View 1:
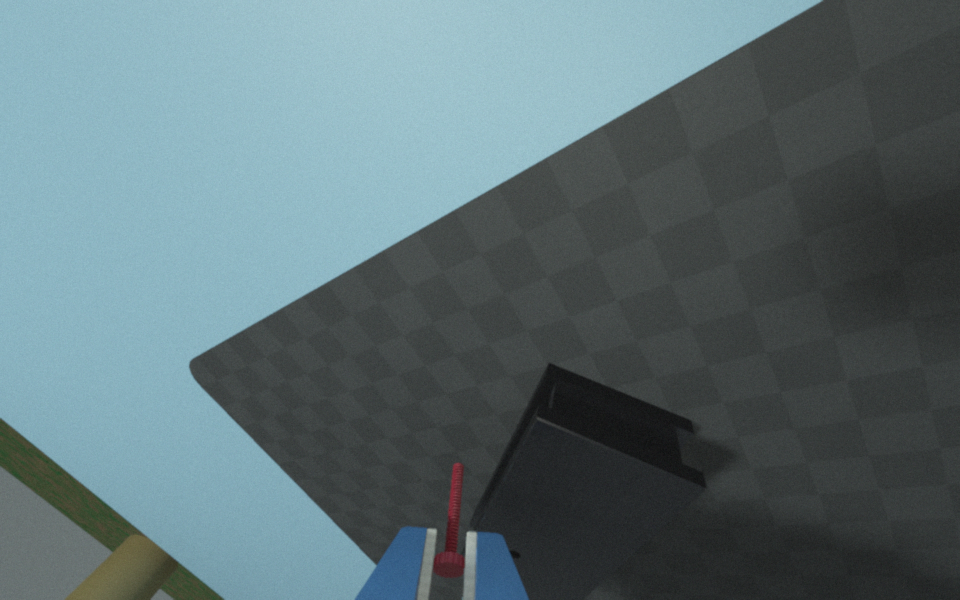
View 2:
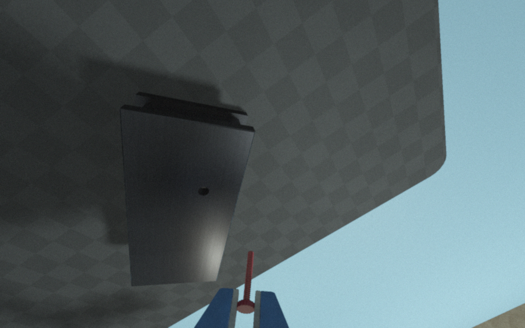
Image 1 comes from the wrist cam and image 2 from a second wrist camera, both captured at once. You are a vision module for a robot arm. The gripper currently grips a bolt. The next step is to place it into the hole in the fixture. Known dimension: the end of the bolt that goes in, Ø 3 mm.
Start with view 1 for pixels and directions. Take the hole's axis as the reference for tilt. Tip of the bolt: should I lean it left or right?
Right.
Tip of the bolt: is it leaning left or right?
Left.
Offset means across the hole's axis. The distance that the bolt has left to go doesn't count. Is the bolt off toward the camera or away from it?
toward
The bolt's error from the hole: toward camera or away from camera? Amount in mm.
Toward camera, 37.5 mm.
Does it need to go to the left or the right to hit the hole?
right
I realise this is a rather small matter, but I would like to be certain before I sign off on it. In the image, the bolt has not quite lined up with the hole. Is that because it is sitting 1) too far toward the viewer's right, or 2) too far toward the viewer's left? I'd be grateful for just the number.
2
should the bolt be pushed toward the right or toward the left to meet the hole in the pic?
toward the right
